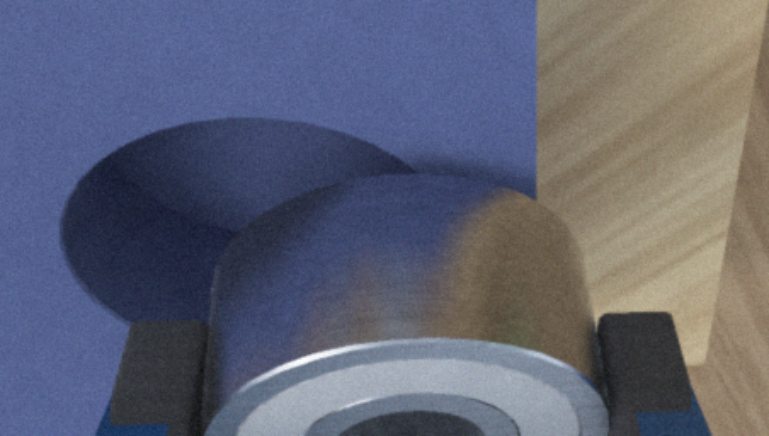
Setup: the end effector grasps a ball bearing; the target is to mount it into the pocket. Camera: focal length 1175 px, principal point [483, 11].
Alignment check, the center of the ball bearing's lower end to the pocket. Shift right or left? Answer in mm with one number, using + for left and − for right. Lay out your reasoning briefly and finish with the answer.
Leading end at [401, 288], pocket at [261, 252]
Gap along the axis ≈ 1.7 mm
Pushed straight in, it lands at [401, 275]
Its miss has a component of 140.5 px right
Scale that way ≈ 8.87 px/mm
Offset = 140.5 / 8.87 = 15.8 mm
Answer: 15.8
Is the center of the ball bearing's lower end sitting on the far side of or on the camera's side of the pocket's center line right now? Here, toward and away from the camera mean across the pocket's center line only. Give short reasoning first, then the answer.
Leading end at [401, 288], pocket at [261, 252]
Gap along the axis ≈ 1.7 mm
Pushed straight in, it lands at [401, 275]
Its miss has a component of 19.5 px away from the camera
Scale that way ≈ 5.35 px/mm
Offset = 19.5 / 5.35 = 3.6 mm
Answer: far side
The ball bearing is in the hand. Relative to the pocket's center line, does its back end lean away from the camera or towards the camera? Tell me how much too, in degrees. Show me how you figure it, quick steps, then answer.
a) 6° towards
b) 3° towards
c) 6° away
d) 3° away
Leading end at [401, 288]
10 mm back along its center line: [405, 368]
If it were straight, that would be at [401, 366]
The difference has a component of 2.4 px away from the camera
At about 5.13 px/mm, that's 2.4 / 5.13 = 0.5 mm
Its back end leans asin(0.5 / 10) = 3° that way, so its leading end points towards the camera
Answer: d
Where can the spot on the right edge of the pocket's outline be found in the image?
[452, 257]
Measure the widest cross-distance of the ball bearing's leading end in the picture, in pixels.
372 px
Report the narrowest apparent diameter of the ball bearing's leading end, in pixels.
204 px
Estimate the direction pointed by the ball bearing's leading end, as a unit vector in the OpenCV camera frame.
[-0.09, -0.70, 0.71]
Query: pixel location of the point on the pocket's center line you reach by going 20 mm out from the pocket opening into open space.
[243, 417]
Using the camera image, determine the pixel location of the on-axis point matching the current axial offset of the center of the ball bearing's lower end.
[260, 264]
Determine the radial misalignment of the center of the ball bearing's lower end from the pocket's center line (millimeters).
16.3 mm
